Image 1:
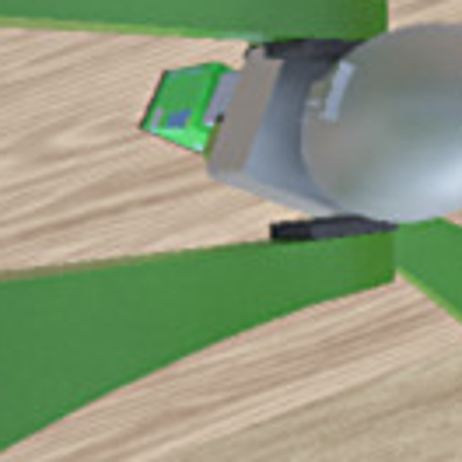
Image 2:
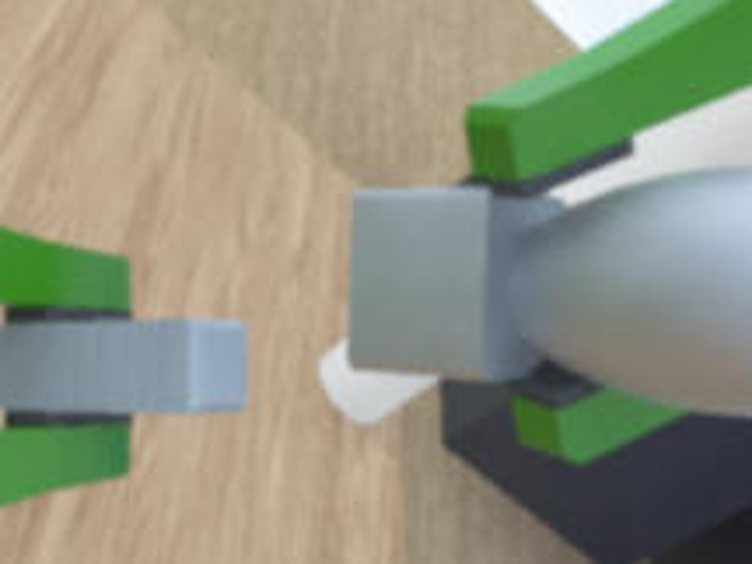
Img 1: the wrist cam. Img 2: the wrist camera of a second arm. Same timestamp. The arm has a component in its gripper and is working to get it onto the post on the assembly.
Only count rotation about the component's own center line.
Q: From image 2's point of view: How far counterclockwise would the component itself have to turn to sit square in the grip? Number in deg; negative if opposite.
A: 23

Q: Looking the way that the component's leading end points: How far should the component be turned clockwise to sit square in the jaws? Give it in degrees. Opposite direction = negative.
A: -23
